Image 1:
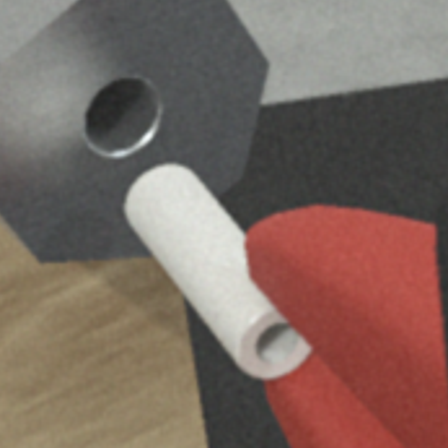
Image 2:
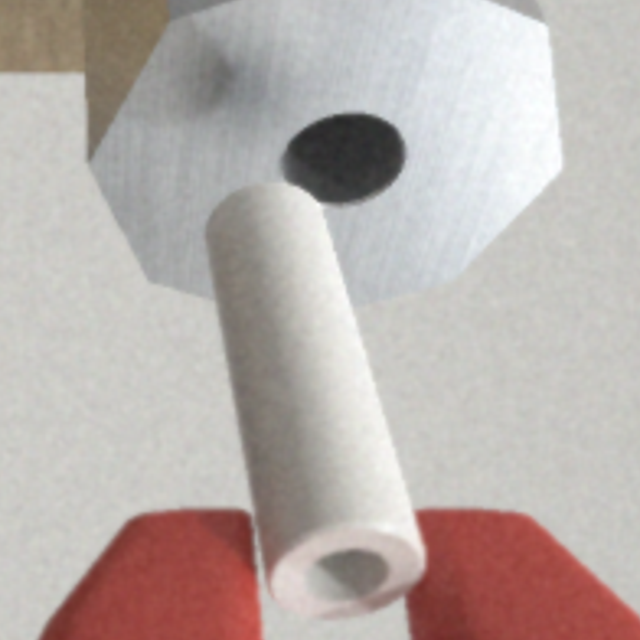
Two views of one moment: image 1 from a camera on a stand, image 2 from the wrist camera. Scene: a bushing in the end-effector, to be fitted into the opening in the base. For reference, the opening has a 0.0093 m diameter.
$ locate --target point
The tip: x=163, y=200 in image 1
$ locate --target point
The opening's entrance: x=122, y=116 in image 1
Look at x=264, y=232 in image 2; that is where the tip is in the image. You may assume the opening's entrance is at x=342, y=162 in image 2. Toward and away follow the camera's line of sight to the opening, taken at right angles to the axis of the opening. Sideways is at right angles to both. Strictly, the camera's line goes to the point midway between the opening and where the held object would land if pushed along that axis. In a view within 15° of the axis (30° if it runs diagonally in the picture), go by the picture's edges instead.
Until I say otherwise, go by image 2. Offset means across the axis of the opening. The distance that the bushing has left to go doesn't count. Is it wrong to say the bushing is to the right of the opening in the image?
Yes
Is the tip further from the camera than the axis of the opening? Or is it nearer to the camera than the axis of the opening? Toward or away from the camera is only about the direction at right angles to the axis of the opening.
Nearer
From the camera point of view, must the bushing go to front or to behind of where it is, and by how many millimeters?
To behind, 2 mm
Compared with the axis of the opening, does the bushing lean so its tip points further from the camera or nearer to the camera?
Further
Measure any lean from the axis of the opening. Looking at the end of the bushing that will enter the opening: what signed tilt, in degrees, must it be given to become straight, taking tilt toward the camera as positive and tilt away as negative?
7°
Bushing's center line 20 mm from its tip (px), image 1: x=234, y=290
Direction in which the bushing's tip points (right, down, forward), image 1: [-0.53, -0.46, 0.72]
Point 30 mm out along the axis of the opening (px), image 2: x=411, y=491
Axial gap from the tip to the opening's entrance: 8 mm
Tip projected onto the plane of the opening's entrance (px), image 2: x=253, y=158
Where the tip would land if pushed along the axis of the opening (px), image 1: x=128, y=169
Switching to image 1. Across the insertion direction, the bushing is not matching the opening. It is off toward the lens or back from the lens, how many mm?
Back from the lens, 6 mm.
